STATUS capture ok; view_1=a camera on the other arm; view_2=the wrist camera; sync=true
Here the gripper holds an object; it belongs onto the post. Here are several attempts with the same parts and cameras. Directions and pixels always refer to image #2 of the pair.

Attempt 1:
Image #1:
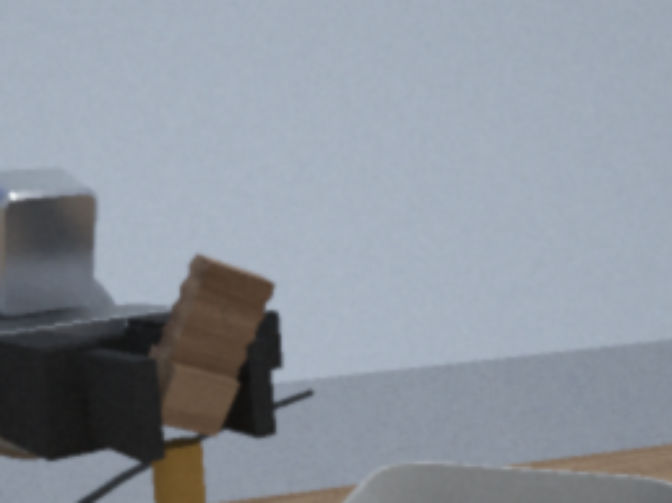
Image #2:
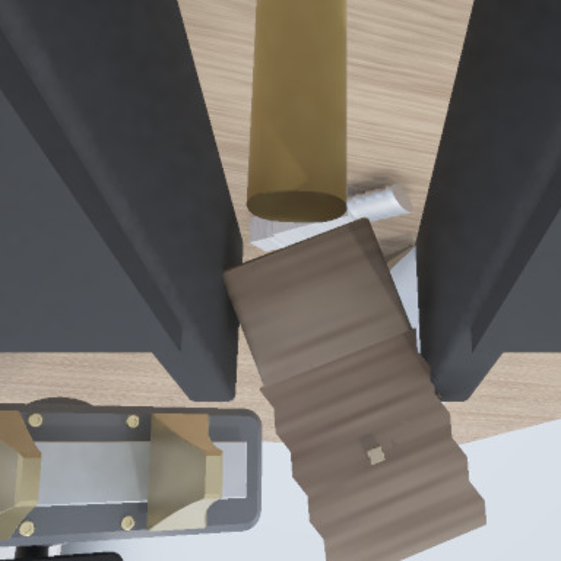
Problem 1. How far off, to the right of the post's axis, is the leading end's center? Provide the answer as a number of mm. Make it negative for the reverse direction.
-0.1
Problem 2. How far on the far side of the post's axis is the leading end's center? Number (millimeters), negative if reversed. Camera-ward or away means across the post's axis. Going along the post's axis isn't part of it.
0.0
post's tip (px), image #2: x=297, y=207
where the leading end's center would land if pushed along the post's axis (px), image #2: x=296, y=207
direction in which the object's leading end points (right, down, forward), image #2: [-0.36, -0.93, 0.06]

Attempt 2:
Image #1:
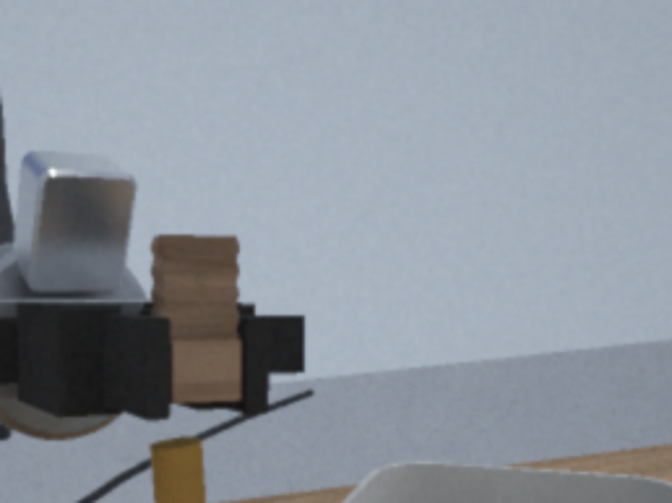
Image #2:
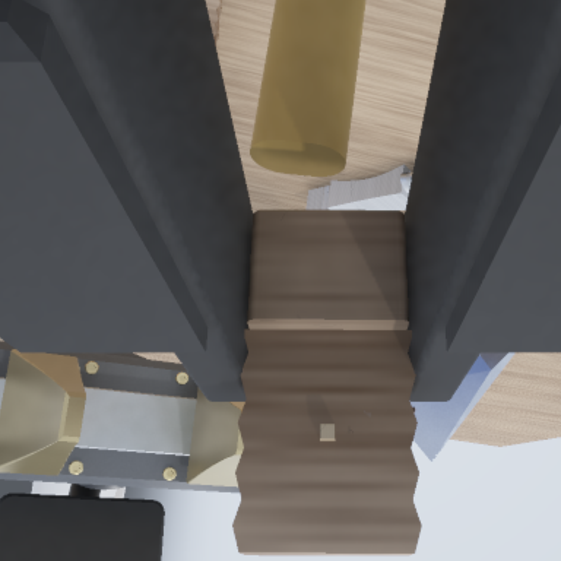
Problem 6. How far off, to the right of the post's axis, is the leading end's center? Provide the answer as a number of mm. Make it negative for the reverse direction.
+5.2
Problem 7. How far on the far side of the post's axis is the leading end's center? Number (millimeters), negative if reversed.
+0.3
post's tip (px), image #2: x=297, y=159
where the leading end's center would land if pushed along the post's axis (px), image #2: x=338, y=166
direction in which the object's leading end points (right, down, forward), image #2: [0.00, -0.93, 0.37]

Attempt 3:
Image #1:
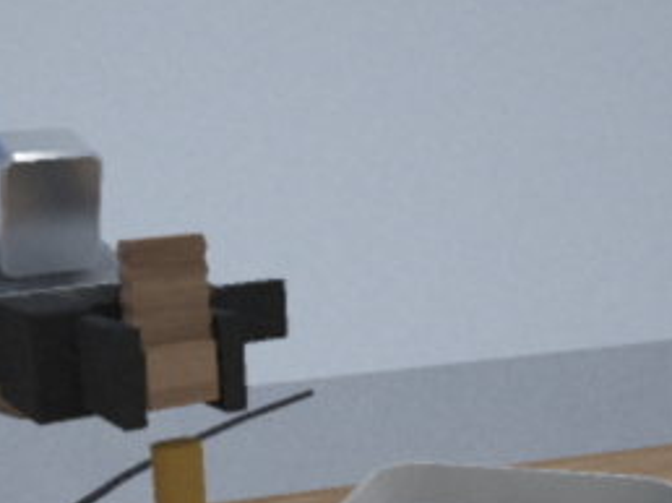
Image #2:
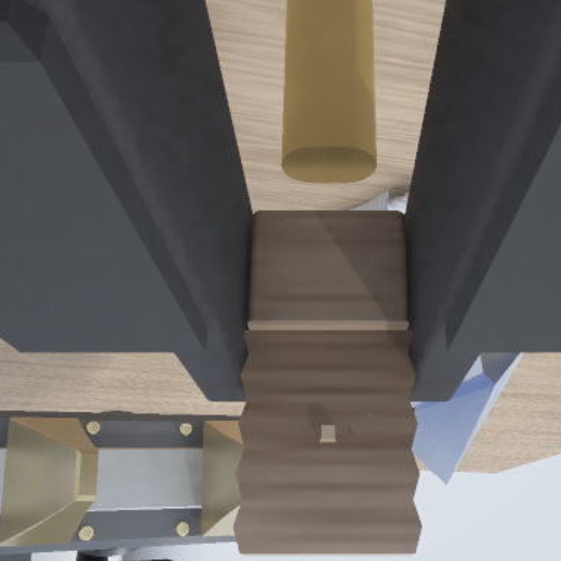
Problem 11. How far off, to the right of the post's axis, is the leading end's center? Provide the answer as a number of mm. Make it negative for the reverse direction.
0.0
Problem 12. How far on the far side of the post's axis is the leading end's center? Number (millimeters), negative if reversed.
0.0
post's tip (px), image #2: x=329, y=165
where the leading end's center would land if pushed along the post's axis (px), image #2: x=329, y=165
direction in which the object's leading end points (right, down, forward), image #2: [0.00, -0.93, 0.37]

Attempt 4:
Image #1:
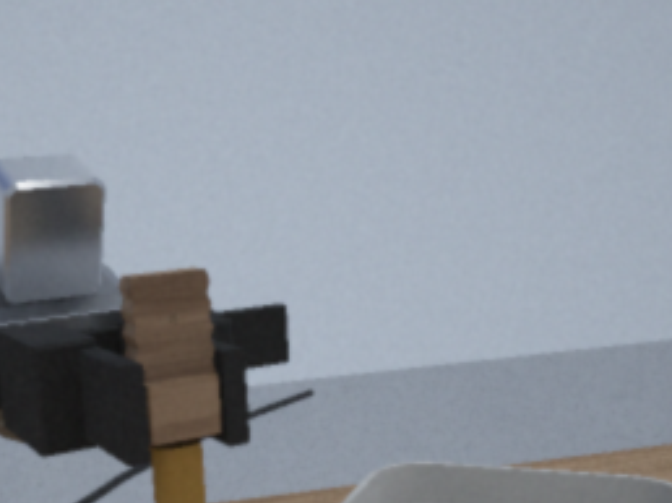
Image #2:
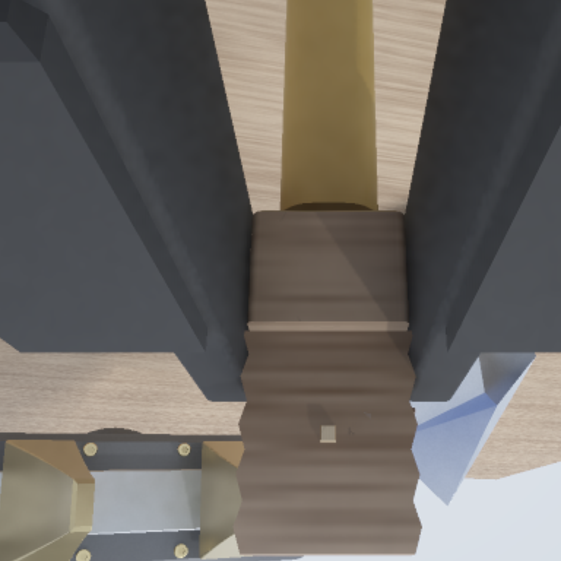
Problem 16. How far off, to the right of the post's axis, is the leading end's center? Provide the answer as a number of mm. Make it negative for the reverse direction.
0.0
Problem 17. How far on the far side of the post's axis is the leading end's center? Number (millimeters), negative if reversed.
0.0
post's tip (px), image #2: x=328, y=219
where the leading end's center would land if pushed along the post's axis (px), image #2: x=328, y=219
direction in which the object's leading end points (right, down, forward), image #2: [0.00, -0.93, 0.36]
